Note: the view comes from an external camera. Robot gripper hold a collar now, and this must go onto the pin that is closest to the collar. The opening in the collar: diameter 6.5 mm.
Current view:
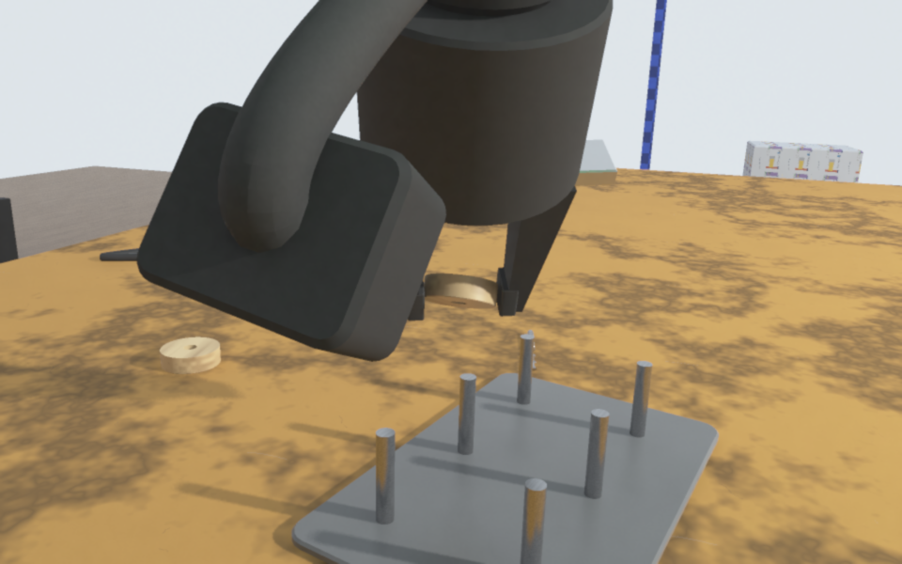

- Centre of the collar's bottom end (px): (458, 302)
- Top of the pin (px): (468, 376)
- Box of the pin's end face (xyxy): [460, 373, 476, 380]
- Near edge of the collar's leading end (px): (460, 298)
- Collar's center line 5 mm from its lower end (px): (460, 290)
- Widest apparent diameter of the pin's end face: 16 px
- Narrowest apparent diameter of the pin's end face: 7 px
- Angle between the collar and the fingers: 54°
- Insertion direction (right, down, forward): [-0.03, 0.97, 0.26]
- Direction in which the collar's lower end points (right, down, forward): [-0.12, 0.98, -0.18]
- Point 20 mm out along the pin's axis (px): (470, 326)
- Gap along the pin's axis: 26 mm
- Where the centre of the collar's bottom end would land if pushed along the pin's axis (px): (456, 365)
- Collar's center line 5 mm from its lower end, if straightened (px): (459, 290)
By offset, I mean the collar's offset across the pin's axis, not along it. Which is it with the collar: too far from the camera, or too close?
Too far from the camera, 10 mm.
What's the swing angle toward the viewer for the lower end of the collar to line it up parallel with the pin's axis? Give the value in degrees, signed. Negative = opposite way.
-25
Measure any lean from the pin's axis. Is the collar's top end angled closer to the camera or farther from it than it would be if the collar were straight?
It's angled farther from the camera.
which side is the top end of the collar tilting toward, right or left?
right
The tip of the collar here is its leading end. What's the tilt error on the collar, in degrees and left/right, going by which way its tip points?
5° left
